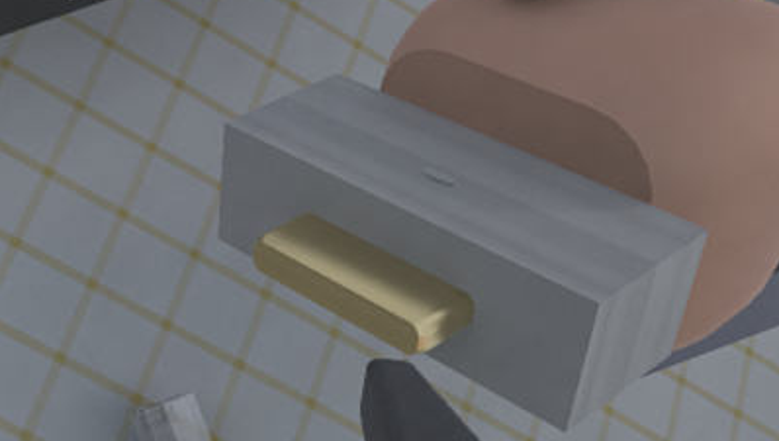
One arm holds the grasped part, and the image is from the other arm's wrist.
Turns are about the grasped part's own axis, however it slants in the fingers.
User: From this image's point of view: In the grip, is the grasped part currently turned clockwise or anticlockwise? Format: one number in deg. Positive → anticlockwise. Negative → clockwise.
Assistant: -22
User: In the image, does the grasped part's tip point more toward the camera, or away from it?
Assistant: toward
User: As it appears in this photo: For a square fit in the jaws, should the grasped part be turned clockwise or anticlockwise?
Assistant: anticlockwise
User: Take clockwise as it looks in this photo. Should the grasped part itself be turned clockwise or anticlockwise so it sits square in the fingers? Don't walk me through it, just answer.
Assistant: anticlockwise
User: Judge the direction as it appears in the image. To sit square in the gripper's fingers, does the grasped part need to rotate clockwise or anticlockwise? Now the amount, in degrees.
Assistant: anticlockwise, 22°
